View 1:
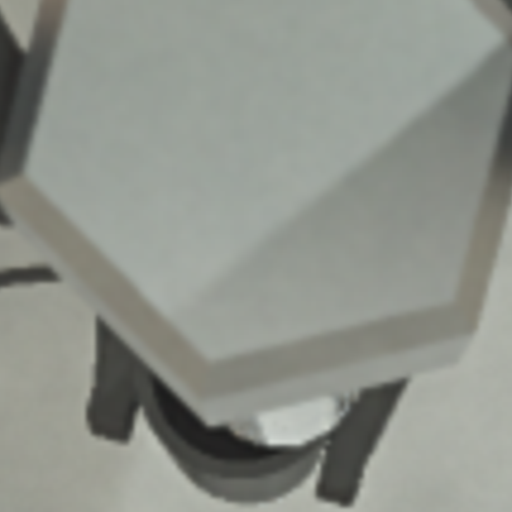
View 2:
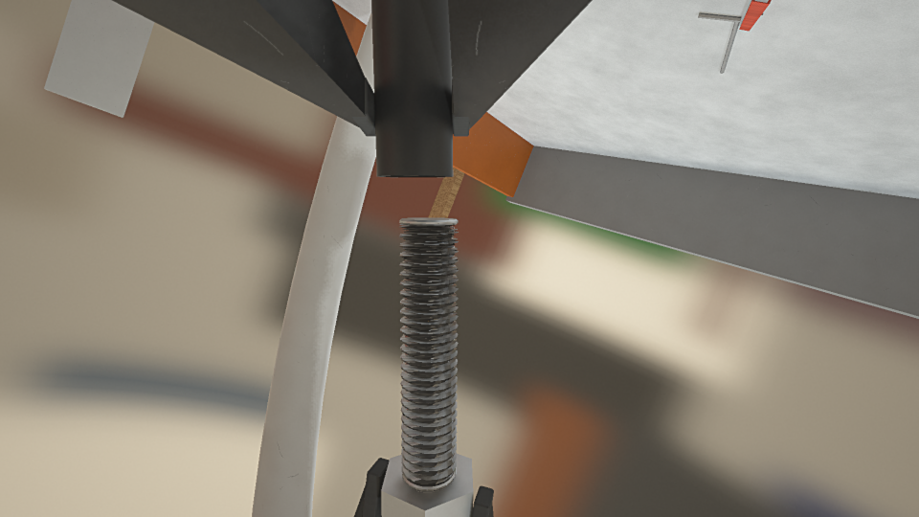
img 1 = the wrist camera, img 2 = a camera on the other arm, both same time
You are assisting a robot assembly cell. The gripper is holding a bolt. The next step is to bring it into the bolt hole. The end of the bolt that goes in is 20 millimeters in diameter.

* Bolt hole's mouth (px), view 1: x=238, y=374
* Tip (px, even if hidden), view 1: x=277, y=359
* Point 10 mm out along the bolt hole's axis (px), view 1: x=236, y=365
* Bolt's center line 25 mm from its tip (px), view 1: x=277, y=324
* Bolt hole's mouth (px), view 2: x=415, y=176
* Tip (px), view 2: x=428, y=218
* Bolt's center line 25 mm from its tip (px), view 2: x=429, y=293
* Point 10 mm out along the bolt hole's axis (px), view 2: x=415, y=207
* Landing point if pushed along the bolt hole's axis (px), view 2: x=428, y=176
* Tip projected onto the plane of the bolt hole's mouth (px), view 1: x=277, y=372
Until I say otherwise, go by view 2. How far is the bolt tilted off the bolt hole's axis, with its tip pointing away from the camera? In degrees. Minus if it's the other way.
+1
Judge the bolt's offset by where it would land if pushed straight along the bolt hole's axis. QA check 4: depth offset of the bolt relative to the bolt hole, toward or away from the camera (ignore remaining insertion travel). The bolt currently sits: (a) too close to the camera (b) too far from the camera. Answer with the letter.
a
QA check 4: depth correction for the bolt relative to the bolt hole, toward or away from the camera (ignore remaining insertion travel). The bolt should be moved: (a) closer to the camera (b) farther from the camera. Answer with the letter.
b
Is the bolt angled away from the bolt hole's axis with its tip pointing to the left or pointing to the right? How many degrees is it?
1° right
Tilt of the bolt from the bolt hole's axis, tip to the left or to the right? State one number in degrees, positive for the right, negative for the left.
+1
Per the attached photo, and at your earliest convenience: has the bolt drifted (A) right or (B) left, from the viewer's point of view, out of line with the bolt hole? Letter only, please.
A
